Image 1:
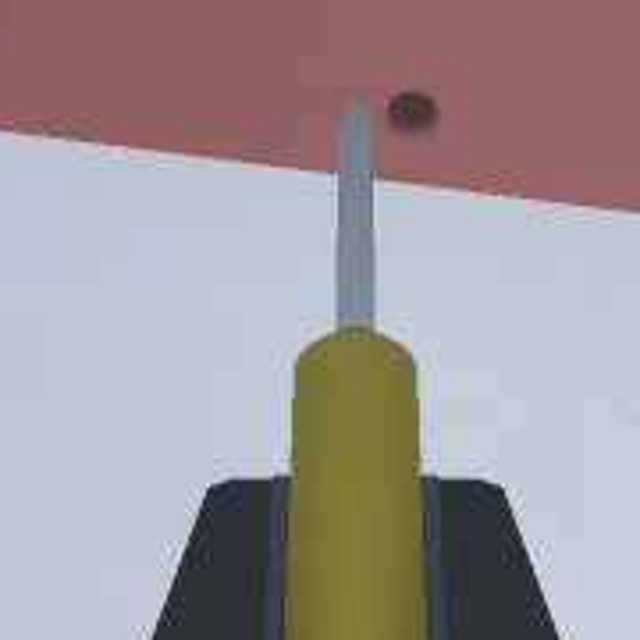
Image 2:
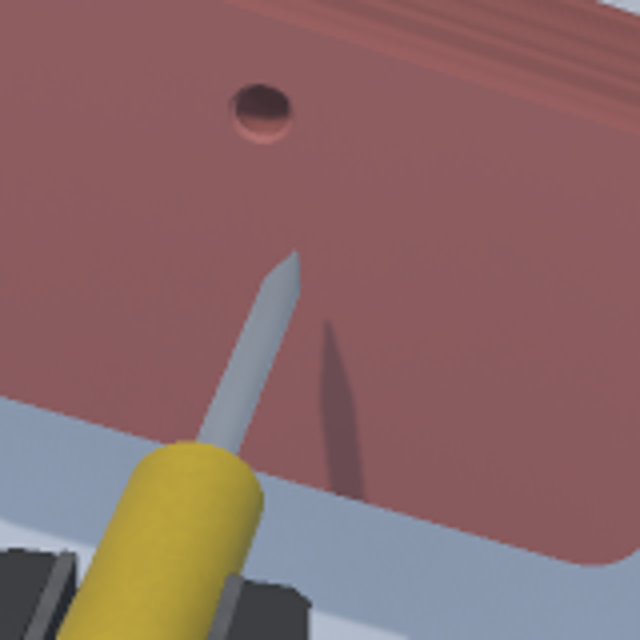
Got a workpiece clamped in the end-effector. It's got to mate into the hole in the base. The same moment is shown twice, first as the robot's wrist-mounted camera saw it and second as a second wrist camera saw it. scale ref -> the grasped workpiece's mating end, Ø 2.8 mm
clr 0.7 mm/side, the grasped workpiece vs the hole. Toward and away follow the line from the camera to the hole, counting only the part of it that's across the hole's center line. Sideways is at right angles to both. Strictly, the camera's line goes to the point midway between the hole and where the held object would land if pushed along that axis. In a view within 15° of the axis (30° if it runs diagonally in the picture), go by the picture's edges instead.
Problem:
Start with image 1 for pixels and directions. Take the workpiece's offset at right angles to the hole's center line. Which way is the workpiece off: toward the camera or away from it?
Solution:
Toward the camera, 8 mm.
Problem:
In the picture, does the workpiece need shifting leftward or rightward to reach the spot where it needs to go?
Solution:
It needs shifting rightward.
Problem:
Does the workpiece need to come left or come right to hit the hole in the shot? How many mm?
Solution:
Right, 5 mm
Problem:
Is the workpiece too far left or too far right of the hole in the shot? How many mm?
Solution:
Left, 5 mm
